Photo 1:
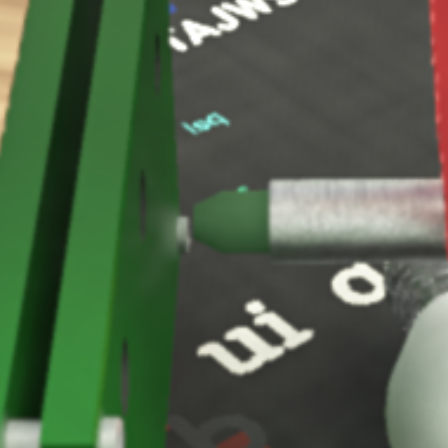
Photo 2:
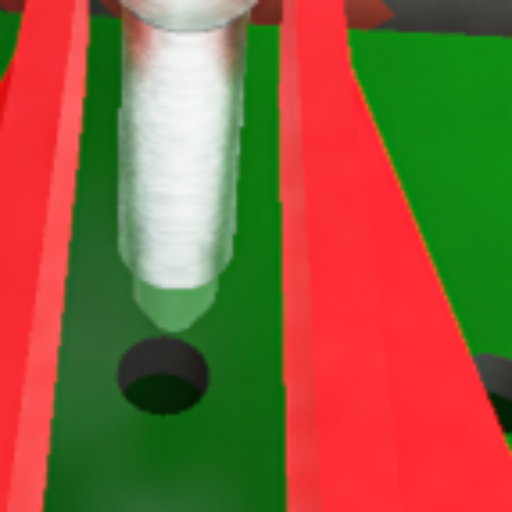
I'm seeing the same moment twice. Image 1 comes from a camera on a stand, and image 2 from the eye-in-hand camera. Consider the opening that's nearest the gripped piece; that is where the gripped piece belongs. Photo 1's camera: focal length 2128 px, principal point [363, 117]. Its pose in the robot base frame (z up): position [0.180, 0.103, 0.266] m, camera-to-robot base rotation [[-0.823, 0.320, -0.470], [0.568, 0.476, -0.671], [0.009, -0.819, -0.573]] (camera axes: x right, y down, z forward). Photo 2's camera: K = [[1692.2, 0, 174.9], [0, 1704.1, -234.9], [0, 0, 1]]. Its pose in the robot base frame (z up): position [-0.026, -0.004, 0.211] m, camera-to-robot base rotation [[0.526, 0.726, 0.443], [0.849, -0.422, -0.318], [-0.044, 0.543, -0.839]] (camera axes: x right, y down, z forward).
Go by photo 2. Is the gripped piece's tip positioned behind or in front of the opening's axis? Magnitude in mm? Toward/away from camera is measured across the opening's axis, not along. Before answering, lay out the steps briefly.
Photo 2: tip at [173, 312], opening at [163, 374]
Photo 1: tip at [194, 222], opening at [142, 205]
Let g be the gap along the axis, d the offset away from photo 2's camera, and s the offset to the right in photo 2
s ≈ 0.7 mm
In photo 2 it looks 5.4 mm out along the axis: 0.61 g + 0.79 d = 5.4
In photo 1 it looks 6.2 mm out along the axis: 1.0 g + 0.05 d - 0.06 s = 6.2
Solving: g = 6.1 mm, d = 2.1 mm
So: Behind, 2.1 mm

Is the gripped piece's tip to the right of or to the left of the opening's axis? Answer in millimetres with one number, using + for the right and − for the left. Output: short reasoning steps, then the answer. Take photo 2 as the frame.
Tip at [173, 312], opening at [163, 374]
Gap along the axis ≈ 6.1 mm
Pushed straight in, it lands at [171, 356]
Its miss has a component of 7.4 px to the right
Scale that way ≈ 10.67 px/mm
Offset = 7.4 / 10.67 = 0.7 mm
So: 0.7
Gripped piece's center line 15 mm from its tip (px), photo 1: [318, 221]
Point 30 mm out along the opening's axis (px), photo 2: [171, 142]
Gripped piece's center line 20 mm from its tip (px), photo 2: [179, 157]
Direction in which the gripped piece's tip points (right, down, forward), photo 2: [-0.03, 0.84, 0.54]
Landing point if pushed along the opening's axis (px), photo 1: [143, 222]

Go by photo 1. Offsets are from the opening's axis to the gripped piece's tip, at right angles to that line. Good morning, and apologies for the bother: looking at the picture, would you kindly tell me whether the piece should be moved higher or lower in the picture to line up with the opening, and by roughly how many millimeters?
Higher, by 2.1 mm

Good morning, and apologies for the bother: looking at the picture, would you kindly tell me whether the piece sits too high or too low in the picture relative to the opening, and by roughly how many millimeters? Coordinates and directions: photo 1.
Too low, by 2.1 mm
